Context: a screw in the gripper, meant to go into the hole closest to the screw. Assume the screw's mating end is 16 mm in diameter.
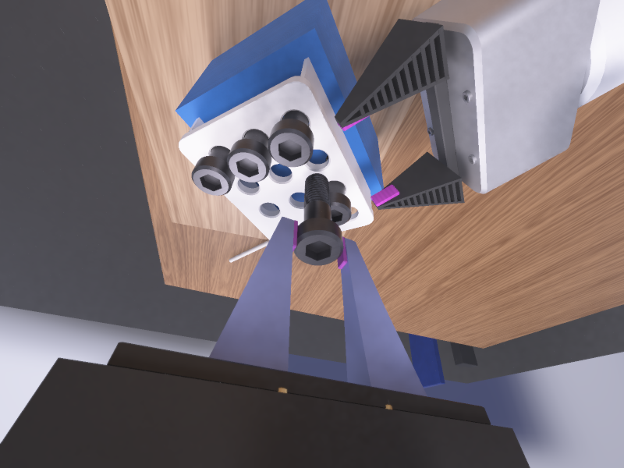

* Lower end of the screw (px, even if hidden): (316, 183)
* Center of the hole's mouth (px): (316, 160)
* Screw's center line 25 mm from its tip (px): (317, 206)
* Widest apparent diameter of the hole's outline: 25 px
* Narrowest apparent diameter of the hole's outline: 20 px
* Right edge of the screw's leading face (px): (327, 183)
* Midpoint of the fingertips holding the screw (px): (317, 232)
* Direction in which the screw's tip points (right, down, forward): [0.00, -0.67, 0.74]
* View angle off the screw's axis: 32°
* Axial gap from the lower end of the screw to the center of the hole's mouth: 15 mm
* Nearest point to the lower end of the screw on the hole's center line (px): (315, 175)
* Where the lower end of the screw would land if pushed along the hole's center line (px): (318, 168)
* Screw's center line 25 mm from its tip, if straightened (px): (314, 211)

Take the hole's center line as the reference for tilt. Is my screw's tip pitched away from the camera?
Yes.

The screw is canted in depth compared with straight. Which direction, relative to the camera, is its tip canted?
Away from the camera

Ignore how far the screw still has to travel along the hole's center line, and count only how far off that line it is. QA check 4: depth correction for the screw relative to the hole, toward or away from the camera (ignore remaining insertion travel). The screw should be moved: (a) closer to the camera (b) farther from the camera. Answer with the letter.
a

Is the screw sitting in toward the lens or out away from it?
out

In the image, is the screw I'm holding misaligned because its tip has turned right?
No

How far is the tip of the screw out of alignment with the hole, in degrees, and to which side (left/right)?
4 degrees, left

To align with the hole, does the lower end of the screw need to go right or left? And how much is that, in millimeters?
Left, 1 mm
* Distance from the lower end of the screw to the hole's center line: 6 mm
